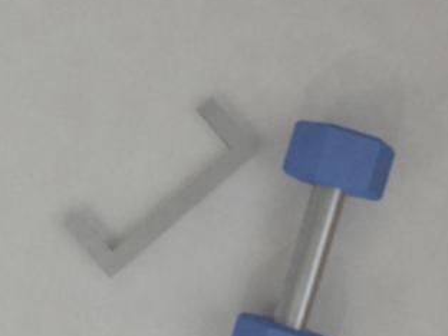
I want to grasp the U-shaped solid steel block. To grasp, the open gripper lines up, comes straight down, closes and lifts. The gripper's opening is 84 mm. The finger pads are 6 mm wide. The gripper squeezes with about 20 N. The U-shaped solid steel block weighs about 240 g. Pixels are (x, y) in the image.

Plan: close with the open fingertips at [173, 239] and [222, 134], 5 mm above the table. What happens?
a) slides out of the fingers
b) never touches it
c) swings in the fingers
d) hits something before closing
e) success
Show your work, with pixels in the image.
Way in: a finger hits the U-shaped solid steel block at [227, 135].
Answer: d
